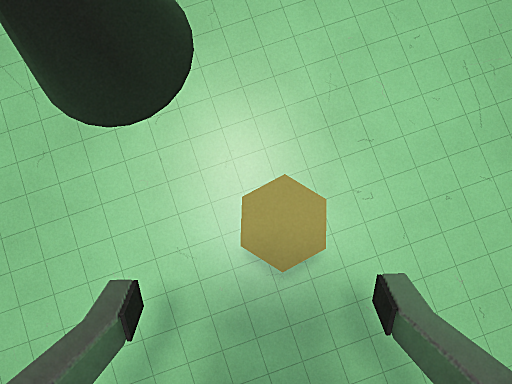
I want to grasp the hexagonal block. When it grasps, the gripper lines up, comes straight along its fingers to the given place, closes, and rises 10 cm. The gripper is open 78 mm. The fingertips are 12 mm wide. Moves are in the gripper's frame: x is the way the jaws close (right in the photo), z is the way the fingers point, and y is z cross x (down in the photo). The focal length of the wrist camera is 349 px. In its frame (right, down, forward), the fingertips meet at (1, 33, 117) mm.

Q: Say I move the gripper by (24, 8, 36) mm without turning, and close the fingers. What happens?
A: It's held firmly, and lifts cleanly.

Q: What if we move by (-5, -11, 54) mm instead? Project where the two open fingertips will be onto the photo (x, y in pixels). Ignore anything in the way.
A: (158, 188) and (330, 184)

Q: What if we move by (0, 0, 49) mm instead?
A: (170, 214) and (341, 210)

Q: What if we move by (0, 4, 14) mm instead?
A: (153, 273) and (360, 268)

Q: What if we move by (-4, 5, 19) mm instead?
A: (146, 266) and (346, 261)

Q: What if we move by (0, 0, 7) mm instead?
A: (147, 277) and (367, 272)

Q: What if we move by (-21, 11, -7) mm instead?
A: (78, 335) and (312, 329)

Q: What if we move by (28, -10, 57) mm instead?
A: (231, 185) and (399, 182)
